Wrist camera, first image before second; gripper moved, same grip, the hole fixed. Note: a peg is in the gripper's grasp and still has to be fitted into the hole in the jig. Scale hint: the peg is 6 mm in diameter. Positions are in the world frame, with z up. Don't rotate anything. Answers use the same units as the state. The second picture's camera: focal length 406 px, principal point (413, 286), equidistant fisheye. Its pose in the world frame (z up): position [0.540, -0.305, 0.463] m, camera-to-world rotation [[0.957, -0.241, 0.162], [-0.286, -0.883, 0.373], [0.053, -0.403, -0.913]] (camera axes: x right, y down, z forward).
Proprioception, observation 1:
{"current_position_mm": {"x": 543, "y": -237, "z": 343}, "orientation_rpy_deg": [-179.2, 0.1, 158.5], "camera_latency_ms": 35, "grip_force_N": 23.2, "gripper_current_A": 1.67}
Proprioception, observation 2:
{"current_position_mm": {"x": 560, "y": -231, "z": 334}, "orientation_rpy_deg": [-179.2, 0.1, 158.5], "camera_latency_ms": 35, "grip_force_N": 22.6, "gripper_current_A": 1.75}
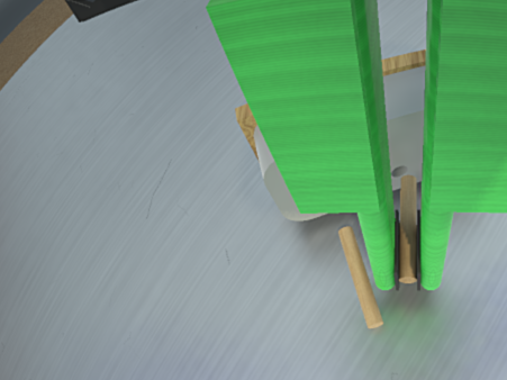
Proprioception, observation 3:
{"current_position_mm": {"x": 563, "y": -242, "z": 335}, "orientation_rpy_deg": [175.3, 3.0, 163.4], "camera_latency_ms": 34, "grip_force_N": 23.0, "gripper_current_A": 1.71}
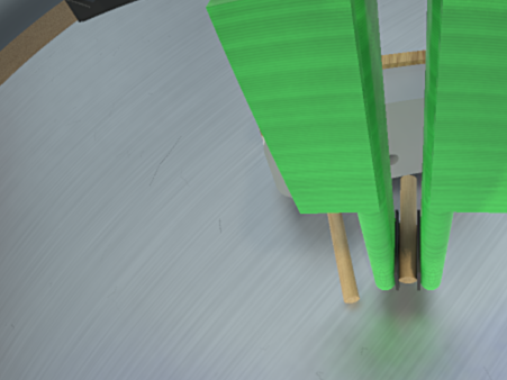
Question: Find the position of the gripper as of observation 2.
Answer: {"x": 560, "y": -231, "z": 334}
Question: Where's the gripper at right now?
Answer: {"x": 563, "y": -242, "z": 335}
